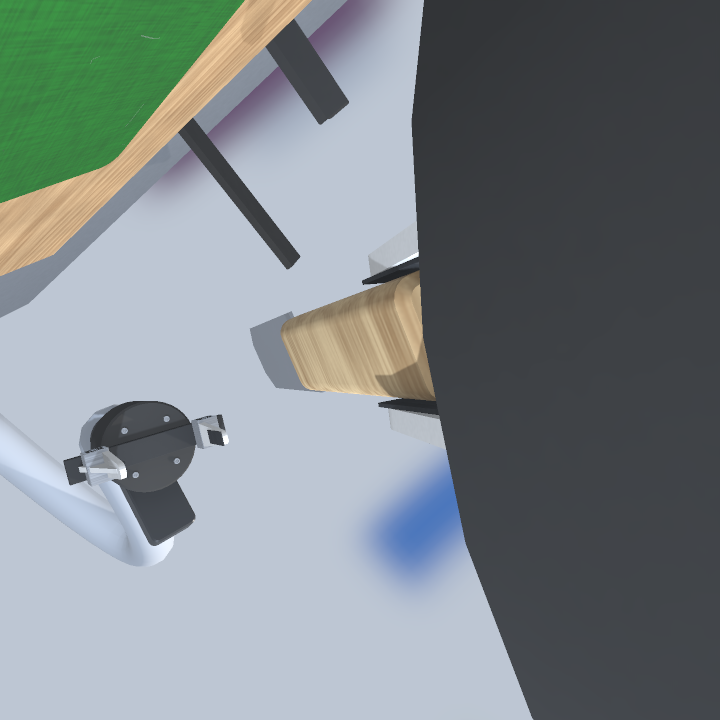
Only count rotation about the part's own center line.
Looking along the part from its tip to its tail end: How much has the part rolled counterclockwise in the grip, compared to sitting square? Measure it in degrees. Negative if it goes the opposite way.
-16
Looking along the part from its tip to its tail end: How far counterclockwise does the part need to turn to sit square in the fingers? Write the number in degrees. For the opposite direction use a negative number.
+16
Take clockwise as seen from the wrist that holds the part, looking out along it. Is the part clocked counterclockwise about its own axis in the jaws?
yes
